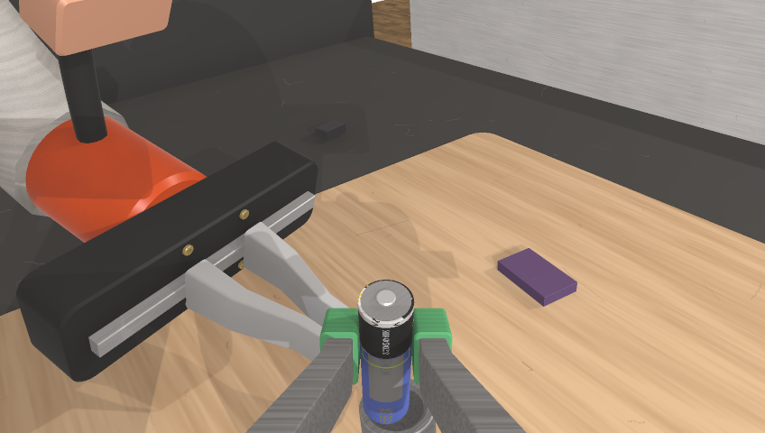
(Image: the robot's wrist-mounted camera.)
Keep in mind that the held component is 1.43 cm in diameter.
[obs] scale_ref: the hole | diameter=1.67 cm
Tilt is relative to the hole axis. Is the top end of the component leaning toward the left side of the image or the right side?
Right side
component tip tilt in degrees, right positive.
-3
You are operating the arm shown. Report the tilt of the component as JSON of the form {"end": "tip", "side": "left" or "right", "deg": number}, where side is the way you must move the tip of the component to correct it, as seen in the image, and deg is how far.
{"end": "tip", "side": "right", "deg": 3}
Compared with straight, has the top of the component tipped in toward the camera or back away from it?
It has tipped 11 degrees in toward the camera.
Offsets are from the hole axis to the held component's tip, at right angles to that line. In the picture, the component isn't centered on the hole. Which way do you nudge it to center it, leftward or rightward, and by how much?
Rightward, 3 mm
